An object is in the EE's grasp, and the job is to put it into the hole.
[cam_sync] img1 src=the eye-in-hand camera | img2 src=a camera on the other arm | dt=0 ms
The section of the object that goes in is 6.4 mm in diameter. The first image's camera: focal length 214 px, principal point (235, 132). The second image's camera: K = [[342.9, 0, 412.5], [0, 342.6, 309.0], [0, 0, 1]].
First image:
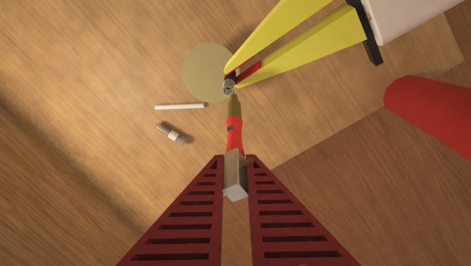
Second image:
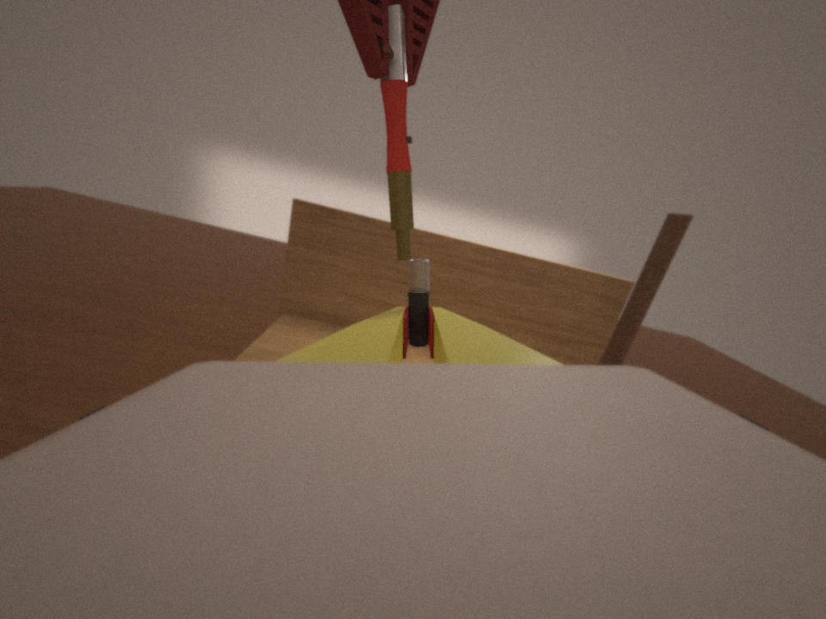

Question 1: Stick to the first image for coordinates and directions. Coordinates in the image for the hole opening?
(227, 91)
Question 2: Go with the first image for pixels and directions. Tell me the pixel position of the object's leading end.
(233, 96)
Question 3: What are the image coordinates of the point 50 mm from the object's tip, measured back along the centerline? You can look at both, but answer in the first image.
(234, 133)
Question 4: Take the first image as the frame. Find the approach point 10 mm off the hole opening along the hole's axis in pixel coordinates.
(226, 97)
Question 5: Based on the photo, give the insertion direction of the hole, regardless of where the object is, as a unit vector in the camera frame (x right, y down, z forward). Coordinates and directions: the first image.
[0.04, -0.59, 0.81]
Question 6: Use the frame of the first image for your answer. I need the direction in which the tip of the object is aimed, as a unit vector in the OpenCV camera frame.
[-0.01, -0.60, 0.80]
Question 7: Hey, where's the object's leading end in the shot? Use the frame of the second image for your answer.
(404, 259)
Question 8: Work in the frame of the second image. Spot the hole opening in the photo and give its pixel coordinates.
(418, 260)
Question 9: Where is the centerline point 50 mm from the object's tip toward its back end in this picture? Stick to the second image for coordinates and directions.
(397, 142)
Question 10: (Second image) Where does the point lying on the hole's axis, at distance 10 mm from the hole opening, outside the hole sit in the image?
(418, 238)
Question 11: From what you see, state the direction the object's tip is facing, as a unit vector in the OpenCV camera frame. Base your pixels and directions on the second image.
[0.05, 0.96, 0.28]
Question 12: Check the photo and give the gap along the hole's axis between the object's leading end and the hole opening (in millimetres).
0.3 mm
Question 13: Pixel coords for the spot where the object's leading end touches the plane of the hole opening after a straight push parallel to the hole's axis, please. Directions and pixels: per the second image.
(404, 260)
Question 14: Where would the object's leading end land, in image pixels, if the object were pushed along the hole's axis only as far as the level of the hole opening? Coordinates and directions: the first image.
(233, 96)
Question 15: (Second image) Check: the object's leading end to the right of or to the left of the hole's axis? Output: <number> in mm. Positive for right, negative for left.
-6.6
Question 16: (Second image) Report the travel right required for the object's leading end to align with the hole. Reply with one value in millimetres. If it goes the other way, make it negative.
6.6
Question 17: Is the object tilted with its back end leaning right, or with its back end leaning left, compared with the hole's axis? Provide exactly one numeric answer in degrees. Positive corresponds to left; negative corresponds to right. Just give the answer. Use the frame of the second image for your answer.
3
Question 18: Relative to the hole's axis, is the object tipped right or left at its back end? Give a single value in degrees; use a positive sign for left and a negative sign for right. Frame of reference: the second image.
3
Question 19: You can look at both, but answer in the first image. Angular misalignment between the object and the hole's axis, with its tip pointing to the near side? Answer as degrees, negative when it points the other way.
0
